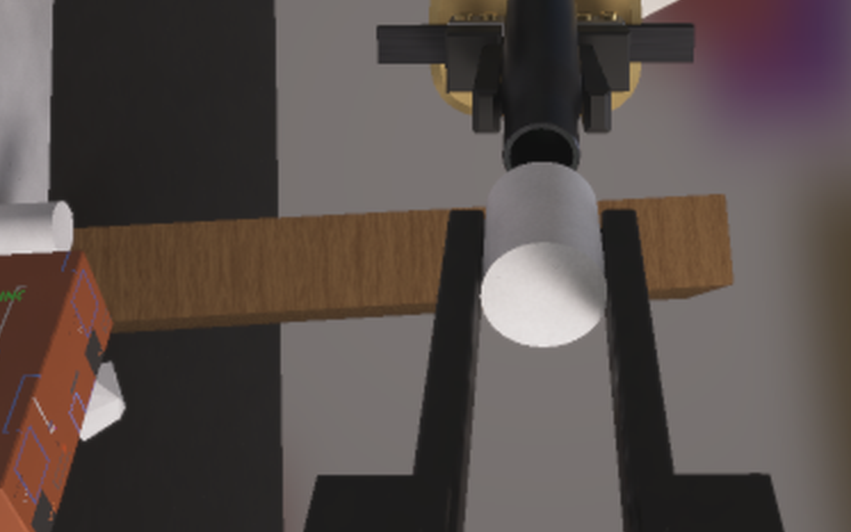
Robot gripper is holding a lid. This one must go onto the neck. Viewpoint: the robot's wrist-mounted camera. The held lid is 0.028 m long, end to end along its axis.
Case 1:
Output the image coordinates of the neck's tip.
(541, 156)
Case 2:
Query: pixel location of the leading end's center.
(541, 210)
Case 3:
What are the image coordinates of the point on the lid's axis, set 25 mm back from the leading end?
(544, 286)
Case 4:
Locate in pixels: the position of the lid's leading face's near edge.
(541, 161)
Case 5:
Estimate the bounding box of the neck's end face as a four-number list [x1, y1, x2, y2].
[502, 122, 580, 189]
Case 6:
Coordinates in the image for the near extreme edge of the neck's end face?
(541, 122)
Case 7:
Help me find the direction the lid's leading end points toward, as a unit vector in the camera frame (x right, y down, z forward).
[-0.02, -0.47, 0.88]
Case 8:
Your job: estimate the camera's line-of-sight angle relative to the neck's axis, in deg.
29 degrees
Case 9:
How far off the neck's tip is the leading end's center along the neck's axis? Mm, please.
25 mm
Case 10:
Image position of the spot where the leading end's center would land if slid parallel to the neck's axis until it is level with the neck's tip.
(541, 145)
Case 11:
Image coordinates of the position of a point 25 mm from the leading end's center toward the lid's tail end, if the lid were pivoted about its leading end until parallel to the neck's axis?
(541, 289)
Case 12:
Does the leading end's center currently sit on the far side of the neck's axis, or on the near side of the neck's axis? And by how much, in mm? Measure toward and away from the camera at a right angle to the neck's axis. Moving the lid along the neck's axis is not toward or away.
near side, 3 mm
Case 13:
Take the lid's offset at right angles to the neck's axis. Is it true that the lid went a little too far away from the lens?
No
